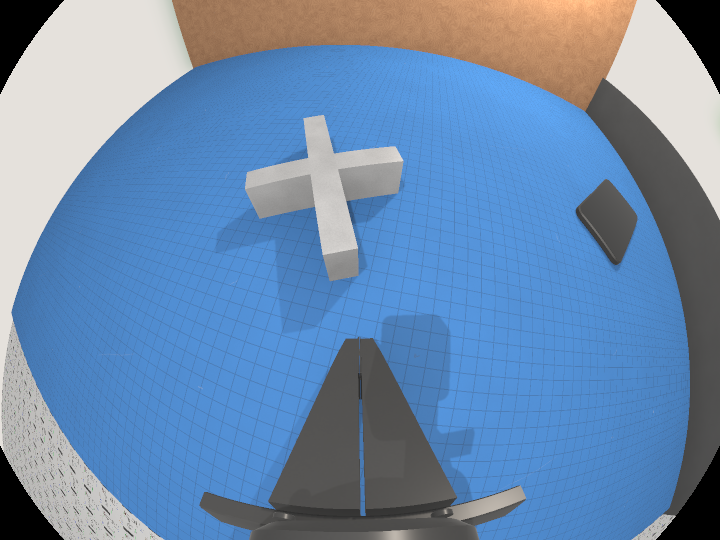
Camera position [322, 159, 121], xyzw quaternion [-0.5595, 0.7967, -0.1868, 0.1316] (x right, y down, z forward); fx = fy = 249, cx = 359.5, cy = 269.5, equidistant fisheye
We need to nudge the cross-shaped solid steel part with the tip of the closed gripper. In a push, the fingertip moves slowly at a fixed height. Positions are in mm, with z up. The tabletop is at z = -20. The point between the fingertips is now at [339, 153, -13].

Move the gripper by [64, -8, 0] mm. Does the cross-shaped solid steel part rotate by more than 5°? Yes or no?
No
